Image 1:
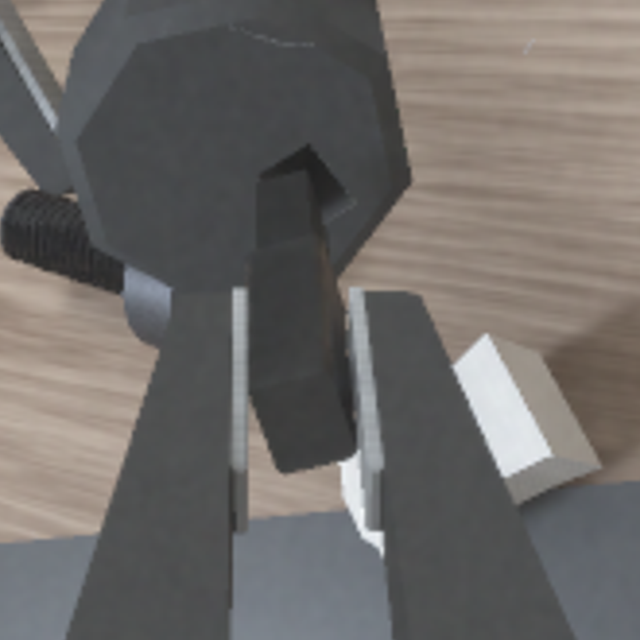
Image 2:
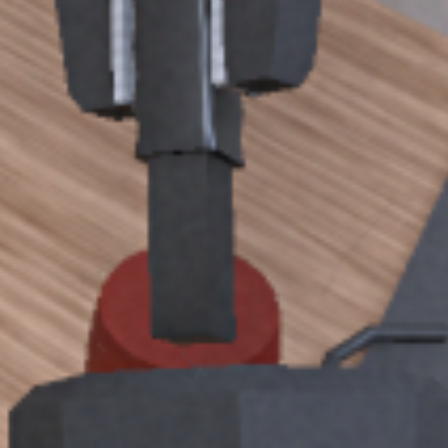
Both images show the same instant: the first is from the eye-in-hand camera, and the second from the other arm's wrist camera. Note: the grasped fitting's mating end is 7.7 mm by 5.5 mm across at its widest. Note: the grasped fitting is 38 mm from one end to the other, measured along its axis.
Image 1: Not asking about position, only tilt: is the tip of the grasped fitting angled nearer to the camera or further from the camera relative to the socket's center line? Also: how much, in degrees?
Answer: 0°

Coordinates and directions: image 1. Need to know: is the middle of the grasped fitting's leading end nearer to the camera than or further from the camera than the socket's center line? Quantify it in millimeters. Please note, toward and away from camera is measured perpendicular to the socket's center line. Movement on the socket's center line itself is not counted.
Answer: 0 mm

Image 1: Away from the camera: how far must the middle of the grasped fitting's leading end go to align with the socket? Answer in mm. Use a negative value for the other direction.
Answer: 0

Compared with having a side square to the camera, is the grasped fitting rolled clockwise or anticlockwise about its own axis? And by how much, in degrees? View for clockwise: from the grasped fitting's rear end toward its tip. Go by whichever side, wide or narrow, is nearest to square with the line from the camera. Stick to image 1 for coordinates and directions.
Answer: anticlockwise, 13°

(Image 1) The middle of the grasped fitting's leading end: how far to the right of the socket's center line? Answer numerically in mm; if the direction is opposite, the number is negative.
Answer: -2

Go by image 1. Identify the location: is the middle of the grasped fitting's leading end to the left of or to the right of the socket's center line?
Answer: left

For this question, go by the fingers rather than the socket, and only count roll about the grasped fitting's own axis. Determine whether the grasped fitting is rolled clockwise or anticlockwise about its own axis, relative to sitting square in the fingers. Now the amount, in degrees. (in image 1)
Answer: anticlockwise, 16°

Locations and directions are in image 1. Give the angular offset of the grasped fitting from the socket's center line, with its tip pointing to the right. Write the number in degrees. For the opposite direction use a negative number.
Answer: 0

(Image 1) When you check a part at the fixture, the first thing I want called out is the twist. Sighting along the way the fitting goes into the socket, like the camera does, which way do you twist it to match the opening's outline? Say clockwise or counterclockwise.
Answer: counterclockwise

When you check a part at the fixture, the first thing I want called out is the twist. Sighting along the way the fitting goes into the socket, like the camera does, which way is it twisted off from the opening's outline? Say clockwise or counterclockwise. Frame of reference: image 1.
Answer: clockwise
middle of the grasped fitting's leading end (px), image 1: [291, 205]
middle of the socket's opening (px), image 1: [307, 189]
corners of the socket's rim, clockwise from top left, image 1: [258, 176], [309, 144], [355, 203], [304, 234]
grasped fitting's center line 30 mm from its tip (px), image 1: [300, 368]
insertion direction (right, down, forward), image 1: [0.04, -0.49, 0.87]
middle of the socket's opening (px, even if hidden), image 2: [180, 387]
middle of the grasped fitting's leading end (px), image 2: [193, 340]
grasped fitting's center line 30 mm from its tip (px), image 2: [187, 9]
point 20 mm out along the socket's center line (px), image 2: [176, 168]
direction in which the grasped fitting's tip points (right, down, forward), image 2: [0.02, 1.00, -0.02]
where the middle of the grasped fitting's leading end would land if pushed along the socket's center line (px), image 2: [194, 386]
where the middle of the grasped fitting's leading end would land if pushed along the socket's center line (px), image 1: [290, 187]
